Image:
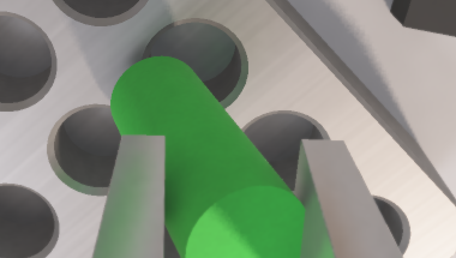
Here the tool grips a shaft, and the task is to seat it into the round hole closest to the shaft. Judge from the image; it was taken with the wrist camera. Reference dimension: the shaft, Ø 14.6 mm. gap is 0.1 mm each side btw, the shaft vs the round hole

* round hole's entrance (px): (194, 69)
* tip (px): (156, 99)
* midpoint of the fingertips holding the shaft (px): (228, 198)
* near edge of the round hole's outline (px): (194, 24)
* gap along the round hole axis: 2.2 mm
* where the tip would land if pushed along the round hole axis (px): (156, 93)
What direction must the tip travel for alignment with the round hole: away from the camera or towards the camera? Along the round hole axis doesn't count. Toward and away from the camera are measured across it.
towards
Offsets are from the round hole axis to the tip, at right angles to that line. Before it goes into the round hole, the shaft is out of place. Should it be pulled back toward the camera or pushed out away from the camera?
Pulled back
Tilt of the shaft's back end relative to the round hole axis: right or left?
right
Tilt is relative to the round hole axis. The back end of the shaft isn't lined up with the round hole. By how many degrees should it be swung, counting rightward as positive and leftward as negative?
-17°
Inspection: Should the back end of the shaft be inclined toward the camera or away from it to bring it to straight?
The back end should be inclined 2° toward the camera.
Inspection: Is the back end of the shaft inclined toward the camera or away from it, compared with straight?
The back end is inclined 2° away from the camera.
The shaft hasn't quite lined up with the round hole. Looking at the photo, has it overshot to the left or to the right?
It has overshot to the left.
